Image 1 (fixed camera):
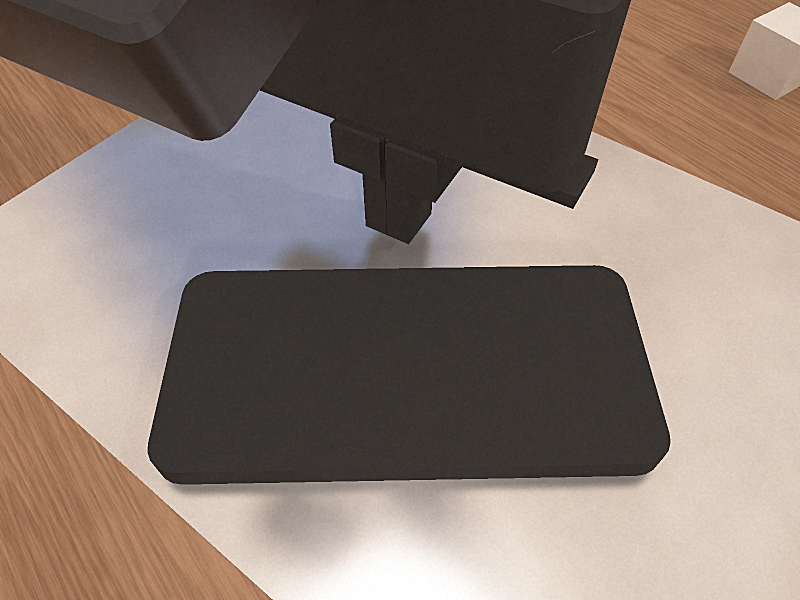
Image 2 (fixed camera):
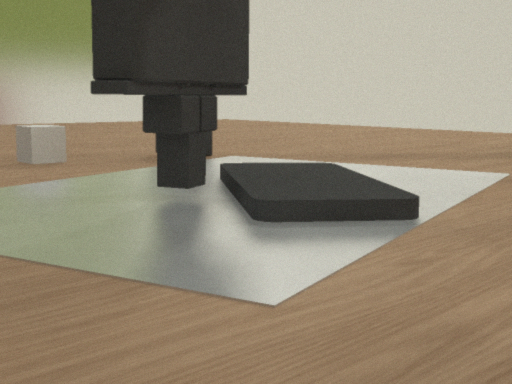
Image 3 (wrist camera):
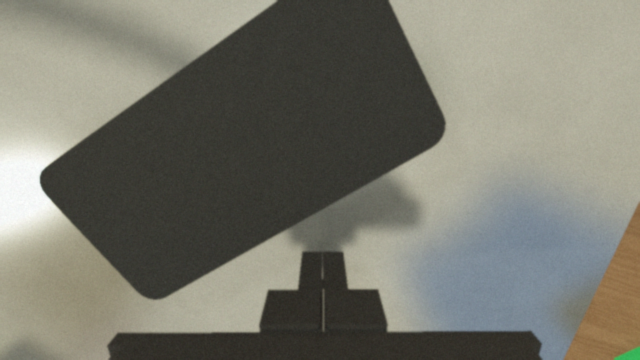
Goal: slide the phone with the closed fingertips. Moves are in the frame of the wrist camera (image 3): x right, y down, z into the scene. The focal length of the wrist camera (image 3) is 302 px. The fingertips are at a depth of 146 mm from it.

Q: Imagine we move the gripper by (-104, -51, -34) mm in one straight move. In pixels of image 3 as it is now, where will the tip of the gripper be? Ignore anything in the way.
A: (40, 156)

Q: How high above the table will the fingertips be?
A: 23 mm

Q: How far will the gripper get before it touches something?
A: About 18 mm

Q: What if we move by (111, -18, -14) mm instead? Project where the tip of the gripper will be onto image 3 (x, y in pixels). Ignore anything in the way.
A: (579, 235)
